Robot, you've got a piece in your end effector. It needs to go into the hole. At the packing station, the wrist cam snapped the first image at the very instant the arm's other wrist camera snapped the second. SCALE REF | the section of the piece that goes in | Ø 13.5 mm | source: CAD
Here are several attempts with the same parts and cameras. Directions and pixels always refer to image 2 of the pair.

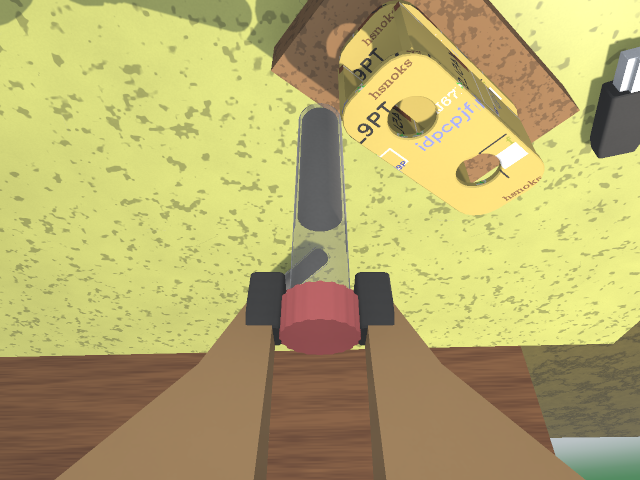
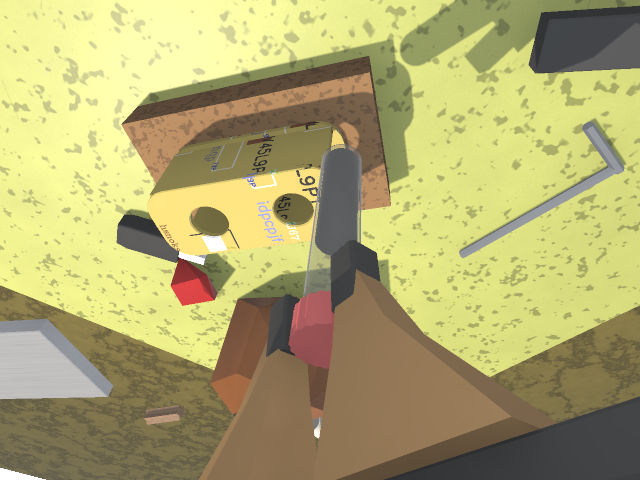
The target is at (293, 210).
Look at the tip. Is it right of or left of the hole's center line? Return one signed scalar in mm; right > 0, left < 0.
14.7

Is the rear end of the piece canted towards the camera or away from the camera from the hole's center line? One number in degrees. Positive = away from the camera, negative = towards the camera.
0

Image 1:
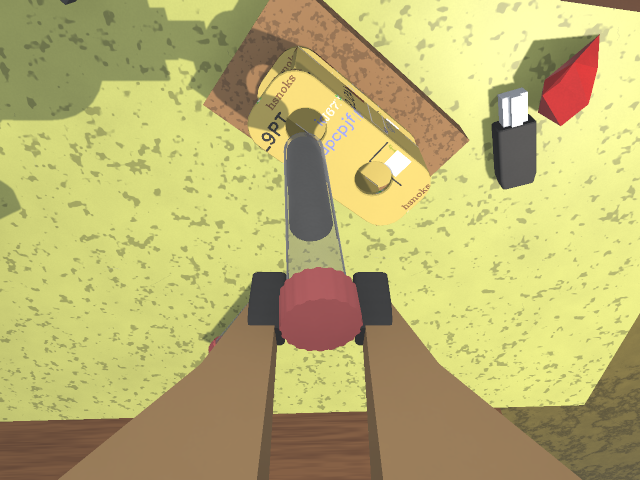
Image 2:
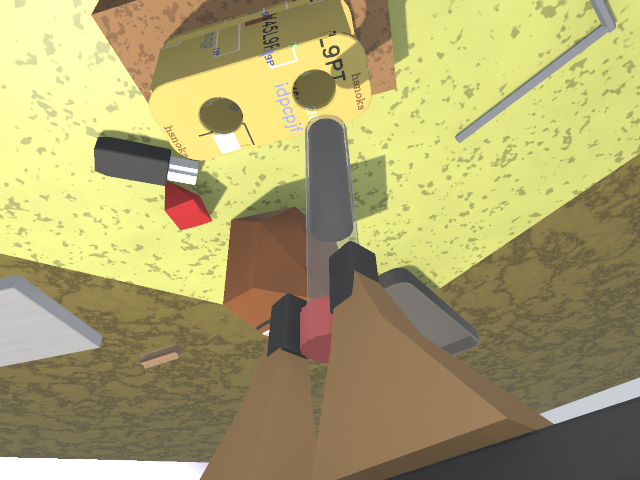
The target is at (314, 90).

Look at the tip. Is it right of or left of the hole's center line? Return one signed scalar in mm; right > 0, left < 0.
1.1

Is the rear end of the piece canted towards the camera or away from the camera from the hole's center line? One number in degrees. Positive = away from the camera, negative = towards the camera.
1

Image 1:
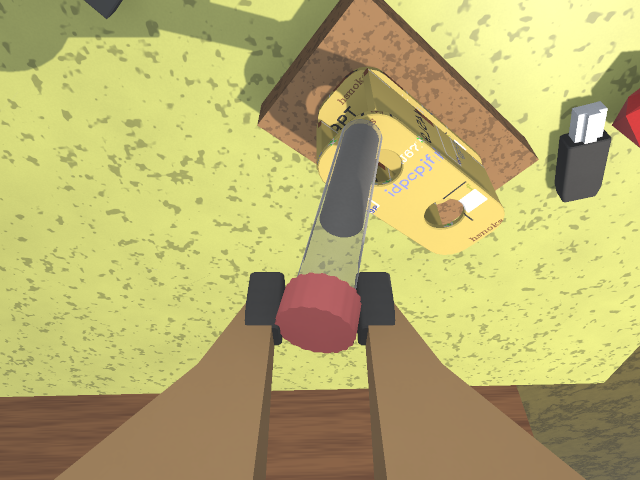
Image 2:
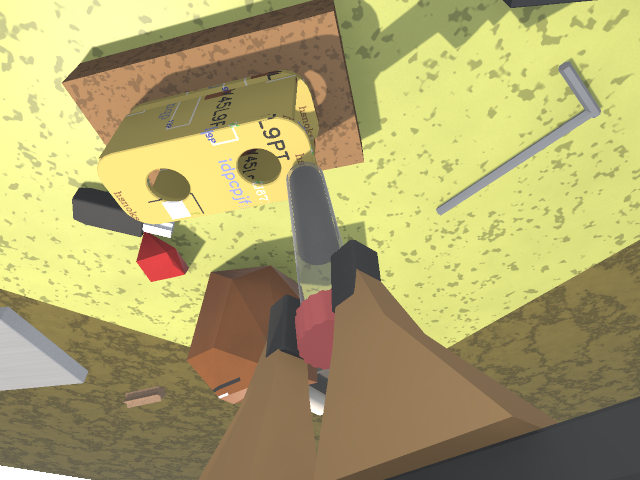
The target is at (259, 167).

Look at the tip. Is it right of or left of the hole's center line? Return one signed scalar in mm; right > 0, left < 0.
16.4

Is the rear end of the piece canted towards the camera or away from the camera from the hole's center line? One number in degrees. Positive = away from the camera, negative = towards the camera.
-10

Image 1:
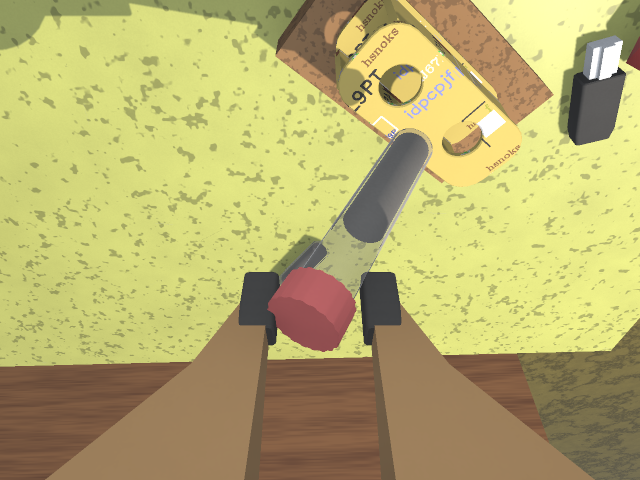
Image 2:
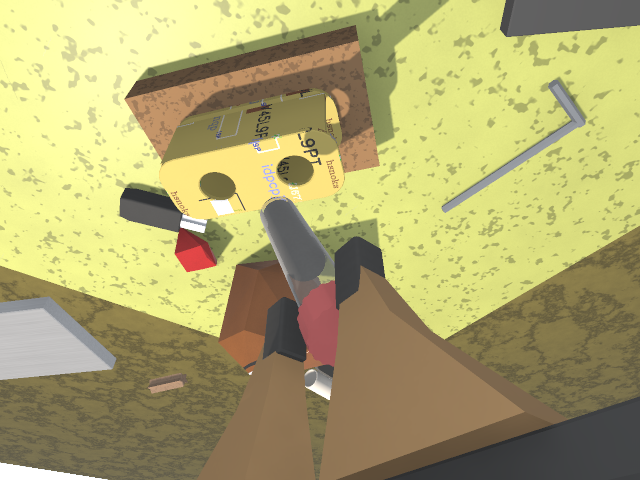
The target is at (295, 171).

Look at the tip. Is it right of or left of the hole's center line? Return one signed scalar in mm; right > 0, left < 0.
-5.4

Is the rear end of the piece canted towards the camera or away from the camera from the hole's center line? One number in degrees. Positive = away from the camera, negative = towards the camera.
-23

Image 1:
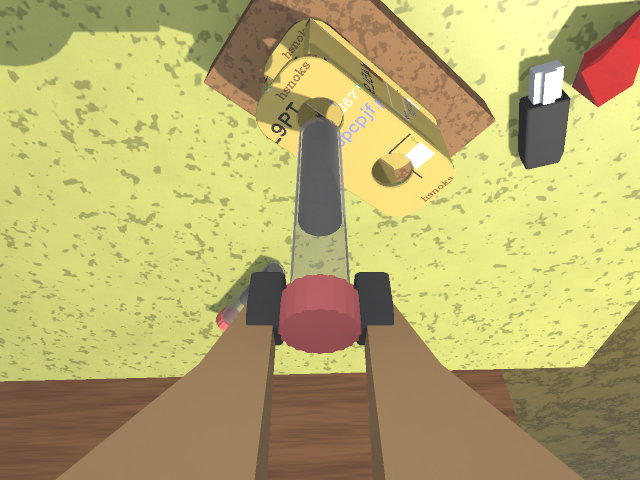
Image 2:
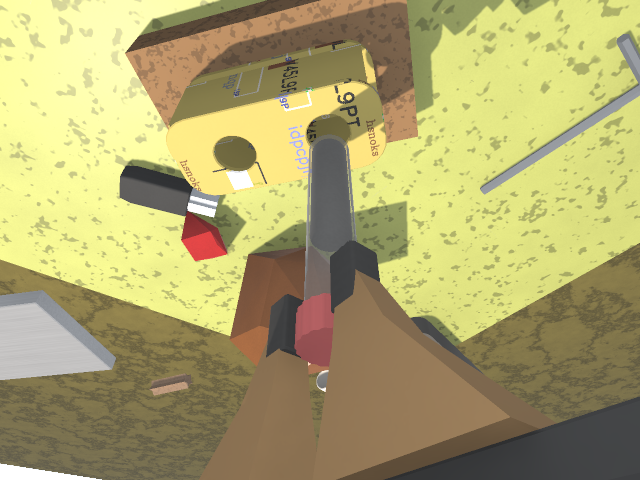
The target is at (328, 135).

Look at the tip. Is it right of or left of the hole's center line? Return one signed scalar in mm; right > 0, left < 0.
0.0

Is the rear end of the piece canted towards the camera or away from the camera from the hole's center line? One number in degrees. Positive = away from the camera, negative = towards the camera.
0
